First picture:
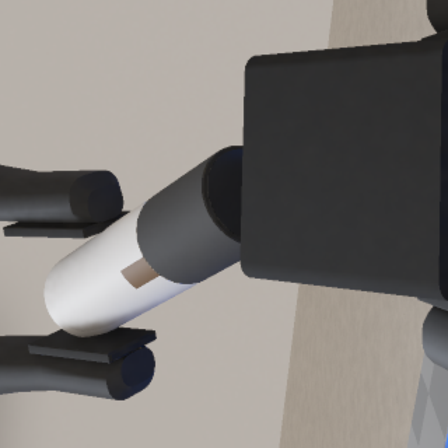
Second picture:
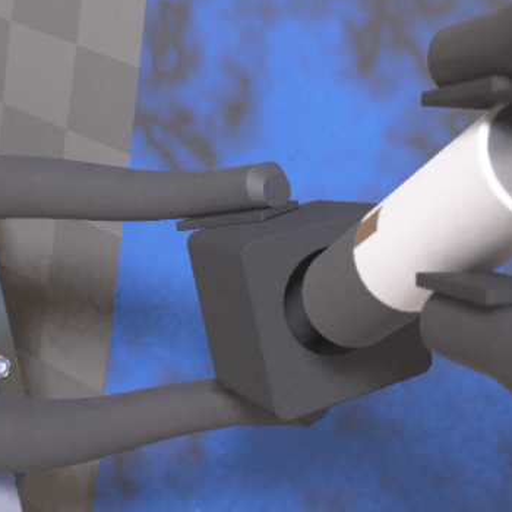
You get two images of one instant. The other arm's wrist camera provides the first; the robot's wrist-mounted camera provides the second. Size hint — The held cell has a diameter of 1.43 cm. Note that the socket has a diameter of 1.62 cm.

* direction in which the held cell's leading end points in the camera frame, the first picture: [0.66, -0.39, -0.65]
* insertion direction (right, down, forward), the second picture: [-0.48, 0.03, 0.88]
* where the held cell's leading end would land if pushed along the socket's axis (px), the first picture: (304, 196)
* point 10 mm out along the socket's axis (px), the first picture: (261, 178)
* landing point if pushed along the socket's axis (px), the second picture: (322, 290)
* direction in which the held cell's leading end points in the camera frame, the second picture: [-0.46, 0.40, 0.79]
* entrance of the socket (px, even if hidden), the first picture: (314, 179)
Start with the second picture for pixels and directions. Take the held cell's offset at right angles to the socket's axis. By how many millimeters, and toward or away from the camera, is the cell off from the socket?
2.5 mm toward the camera.
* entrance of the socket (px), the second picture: (335, 300)
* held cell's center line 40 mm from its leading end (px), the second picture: (493, 193)
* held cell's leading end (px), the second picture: (350, 297)
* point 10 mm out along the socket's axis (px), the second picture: (363, 308)
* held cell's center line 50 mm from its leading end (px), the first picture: (85, 295)
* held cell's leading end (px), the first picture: (250, 194)
